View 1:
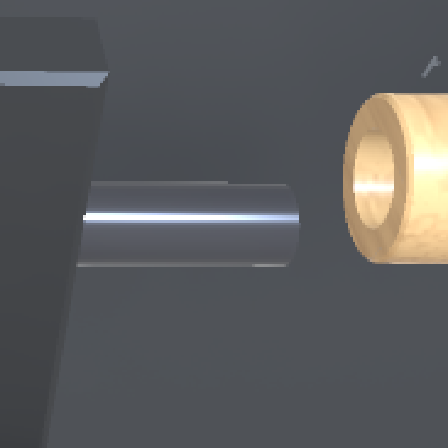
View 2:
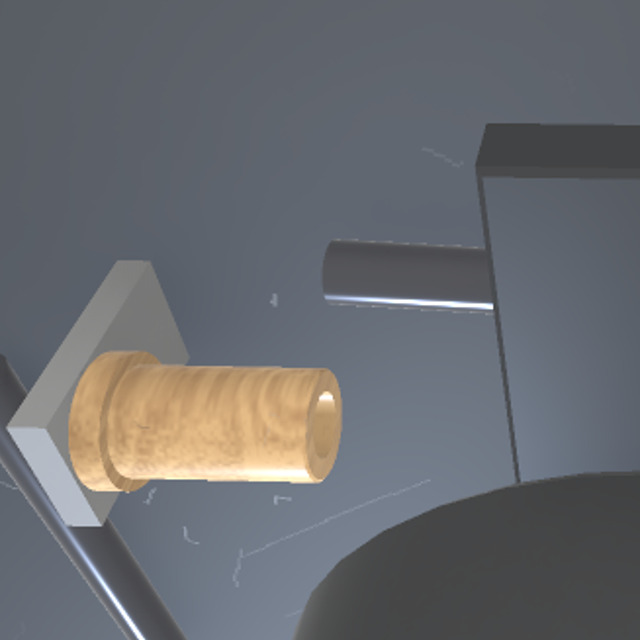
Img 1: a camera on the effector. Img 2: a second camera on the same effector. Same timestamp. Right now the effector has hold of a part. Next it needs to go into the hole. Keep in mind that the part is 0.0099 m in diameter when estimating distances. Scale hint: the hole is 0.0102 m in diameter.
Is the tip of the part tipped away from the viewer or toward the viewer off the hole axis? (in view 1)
Away
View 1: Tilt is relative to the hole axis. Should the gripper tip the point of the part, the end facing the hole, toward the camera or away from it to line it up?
Toward the camera
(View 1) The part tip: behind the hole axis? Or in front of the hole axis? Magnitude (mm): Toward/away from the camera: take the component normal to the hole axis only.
Behind, 22.8 mm
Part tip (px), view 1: [283, 224]
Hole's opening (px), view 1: [373, 178]
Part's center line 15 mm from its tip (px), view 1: [157, 224]
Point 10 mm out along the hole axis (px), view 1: [272, 176]
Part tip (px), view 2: [333, 271]
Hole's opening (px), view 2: [324, 424]
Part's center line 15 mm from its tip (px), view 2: [432, 277]
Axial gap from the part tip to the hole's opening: 1.4 mm
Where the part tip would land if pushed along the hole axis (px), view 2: [324, 271]
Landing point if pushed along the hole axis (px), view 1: [295, 225]
